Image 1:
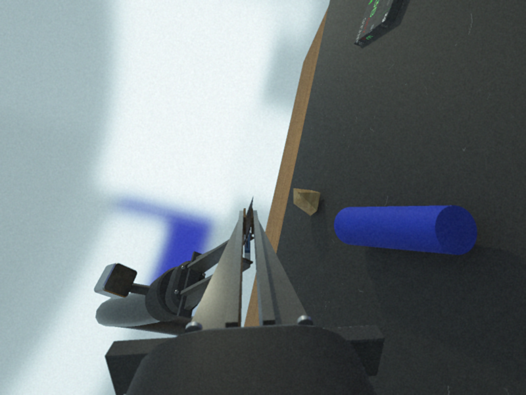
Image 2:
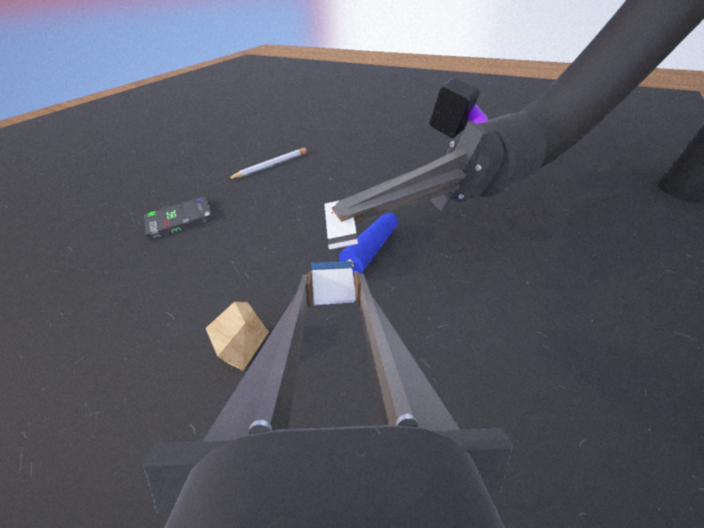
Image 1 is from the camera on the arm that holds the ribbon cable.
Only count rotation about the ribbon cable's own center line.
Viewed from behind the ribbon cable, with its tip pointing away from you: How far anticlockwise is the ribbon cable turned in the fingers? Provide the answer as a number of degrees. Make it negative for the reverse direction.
-16

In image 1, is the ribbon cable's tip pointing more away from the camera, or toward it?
Away

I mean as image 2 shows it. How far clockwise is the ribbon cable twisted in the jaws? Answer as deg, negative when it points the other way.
-16
